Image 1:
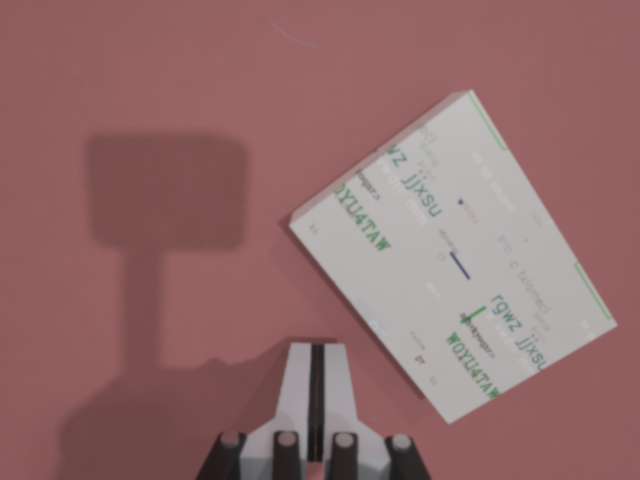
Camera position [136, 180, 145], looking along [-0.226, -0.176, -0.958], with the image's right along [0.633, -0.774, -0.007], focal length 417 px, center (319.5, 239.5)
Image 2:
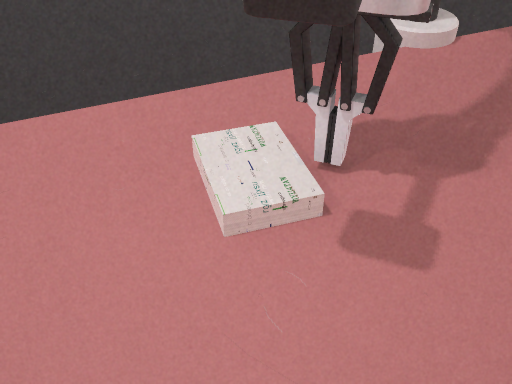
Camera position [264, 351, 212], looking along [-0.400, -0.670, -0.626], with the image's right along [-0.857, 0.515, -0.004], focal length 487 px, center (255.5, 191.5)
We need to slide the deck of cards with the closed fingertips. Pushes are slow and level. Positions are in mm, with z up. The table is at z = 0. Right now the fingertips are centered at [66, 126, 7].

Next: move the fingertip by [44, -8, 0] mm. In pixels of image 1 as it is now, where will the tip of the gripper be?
[412, 288]

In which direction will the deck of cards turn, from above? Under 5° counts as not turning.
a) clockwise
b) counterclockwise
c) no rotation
c
